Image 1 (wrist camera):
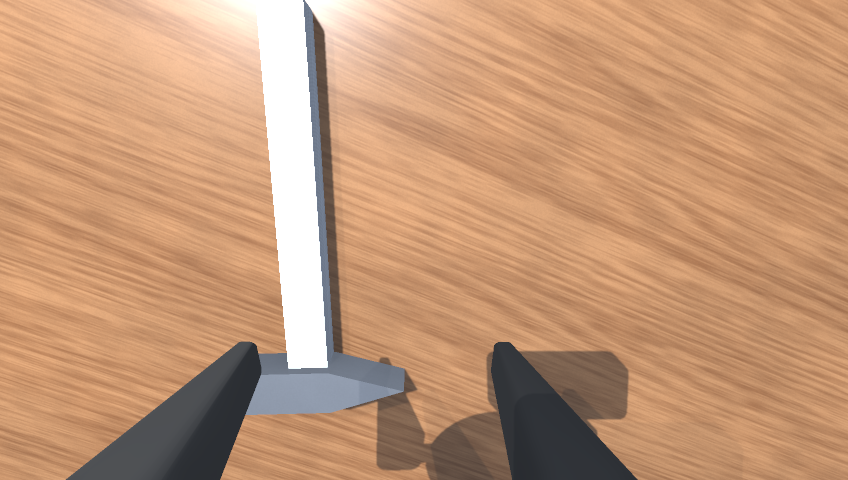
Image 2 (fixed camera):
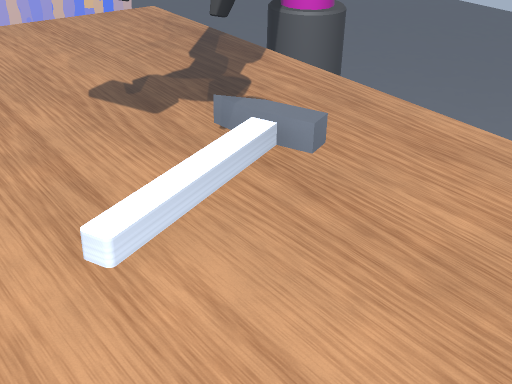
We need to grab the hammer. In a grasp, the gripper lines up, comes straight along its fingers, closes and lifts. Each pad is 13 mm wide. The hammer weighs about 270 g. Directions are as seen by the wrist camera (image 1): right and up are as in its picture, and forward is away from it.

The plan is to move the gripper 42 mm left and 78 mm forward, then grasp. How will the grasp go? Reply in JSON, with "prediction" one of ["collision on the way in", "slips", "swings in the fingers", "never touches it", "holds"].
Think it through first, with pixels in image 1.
Open fingertips: (237, 309) and (377, 309)
Their height above the table: 15 mm
Way in: clear.
The fingers overlap it by 3 mm from their tips.
Width at the pads: 18 mm
Once gripped, the pads press on it head-on.
Weight: about 270 g
Center of mass: (305, 361)
The pads can hold that.
Answer: {"prediction": "holds"}

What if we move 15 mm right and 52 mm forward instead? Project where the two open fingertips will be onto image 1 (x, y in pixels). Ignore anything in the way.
(347, 320) and (508, 321)
